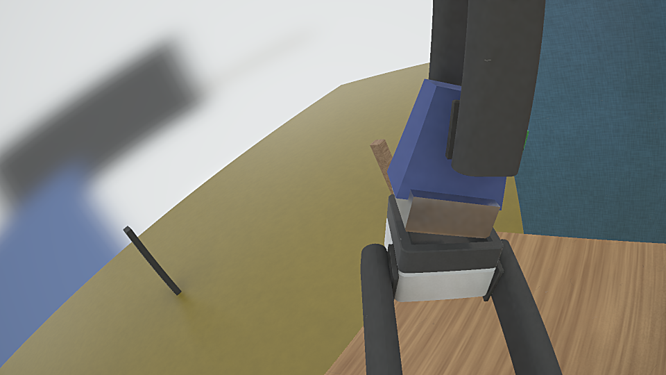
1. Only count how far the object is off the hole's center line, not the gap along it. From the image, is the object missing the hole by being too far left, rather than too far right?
Yes
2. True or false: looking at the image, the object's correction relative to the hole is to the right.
True
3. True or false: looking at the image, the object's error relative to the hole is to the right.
False
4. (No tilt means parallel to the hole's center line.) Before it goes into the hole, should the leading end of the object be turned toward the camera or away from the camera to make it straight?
away
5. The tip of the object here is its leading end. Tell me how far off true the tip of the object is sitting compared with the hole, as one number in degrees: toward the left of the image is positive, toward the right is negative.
6°
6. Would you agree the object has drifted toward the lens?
Yes
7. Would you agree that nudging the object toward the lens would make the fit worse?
Yes
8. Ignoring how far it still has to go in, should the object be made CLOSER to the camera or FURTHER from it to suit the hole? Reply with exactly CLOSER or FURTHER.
FURTHER
